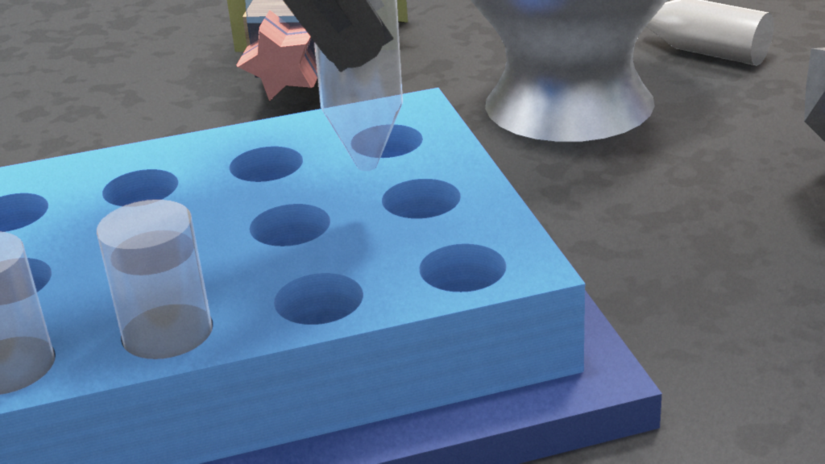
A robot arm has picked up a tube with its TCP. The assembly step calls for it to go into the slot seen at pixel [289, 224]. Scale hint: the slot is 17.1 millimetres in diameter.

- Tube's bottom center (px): (367, 166)
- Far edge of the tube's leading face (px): (366, 161)
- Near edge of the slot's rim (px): (291, 245)
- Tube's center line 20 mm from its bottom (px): (360, 79)
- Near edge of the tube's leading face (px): (367, 171)
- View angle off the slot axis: 59°
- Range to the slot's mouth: 25.2 cm
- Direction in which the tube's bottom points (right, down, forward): [0.05, 0.83, 0.56]
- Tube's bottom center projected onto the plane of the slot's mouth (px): (371, 211)
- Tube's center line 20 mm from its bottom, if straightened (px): (358, 77)

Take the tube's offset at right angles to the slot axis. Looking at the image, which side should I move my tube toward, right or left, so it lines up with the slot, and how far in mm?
Left, 17.4 mm

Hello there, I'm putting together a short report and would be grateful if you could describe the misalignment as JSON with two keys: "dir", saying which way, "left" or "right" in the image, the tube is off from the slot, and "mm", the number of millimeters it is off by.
{"dir": "right", "mm": 17.4}

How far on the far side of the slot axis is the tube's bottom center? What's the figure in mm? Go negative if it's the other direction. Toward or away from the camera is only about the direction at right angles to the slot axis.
1.5

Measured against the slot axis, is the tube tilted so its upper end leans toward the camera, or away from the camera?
Toward

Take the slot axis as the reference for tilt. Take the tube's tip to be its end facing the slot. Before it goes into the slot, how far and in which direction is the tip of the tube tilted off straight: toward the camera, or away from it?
3° away from the camera
